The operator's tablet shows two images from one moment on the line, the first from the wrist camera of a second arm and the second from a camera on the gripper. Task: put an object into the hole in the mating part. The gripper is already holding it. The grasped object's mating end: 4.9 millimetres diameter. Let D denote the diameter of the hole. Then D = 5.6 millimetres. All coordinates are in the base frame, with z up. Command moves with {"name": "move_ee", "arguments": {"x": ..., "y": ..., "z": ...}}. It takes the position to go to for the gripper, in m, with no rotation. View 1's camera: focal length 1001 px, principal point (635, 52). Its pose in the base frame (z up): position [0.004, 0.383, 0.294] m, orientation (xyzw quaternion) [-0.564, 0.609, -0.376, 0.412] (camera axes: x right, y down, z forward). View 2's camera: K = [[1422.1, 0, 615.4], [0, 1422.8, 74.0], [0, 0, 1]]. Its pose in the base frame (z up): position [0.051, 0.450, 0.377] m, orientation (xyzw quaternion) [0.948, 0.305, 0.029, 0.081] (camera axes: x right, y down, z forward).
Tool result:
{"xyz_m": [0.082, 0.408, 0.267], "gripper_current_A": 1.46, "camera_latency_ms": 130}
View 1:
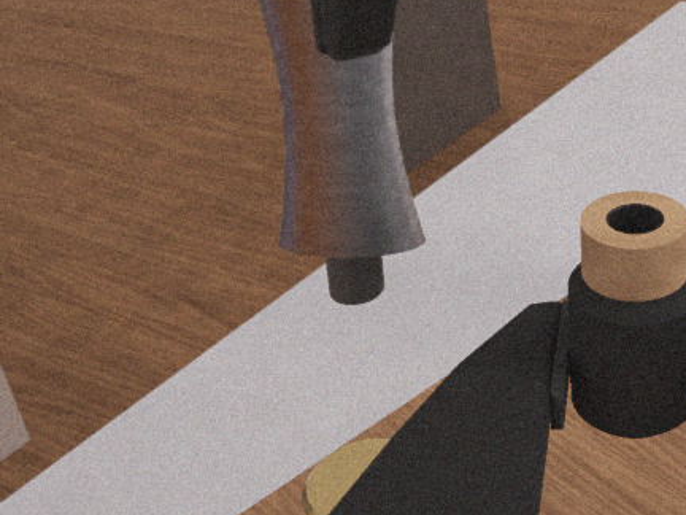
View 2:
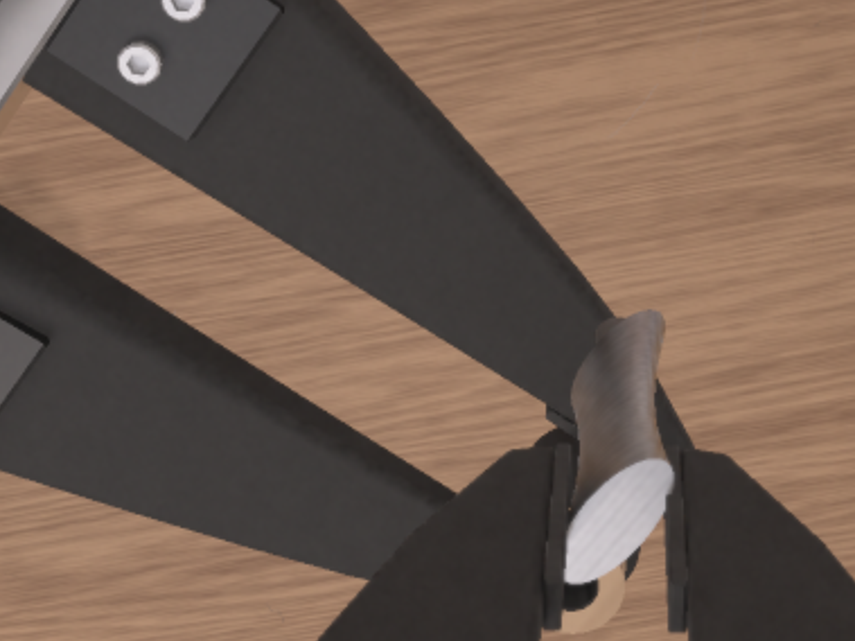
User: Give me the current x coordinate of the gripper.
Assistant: 0.082 m
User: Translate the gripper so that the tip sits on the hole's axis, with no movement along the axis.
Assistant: {"name": "move_ee", "arguments": {"x": 0.094, "y": 0.382, "z": 0.265}}
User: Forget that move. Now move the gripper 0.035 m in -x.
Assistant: {"name": "move_ee", "arguments": {"x": 0.047, "y": 0.408, "z": 0.267}}
